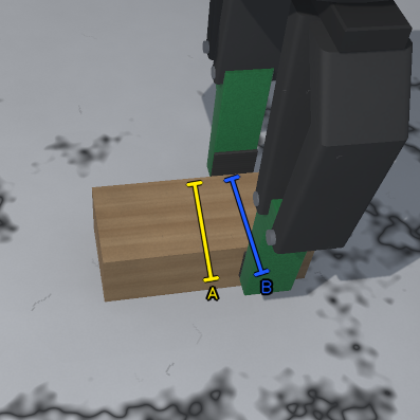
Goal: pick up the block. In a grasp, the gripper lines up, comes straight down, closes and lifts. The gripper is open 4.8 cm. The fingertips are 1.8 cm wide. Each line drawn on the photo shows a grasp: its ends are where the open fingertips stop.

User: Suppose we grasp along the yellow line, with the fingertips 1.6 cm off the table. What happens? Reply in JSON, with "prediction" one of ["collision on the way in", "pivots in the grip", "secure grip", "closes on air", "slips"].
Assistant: {"prediction": "secure grip"}
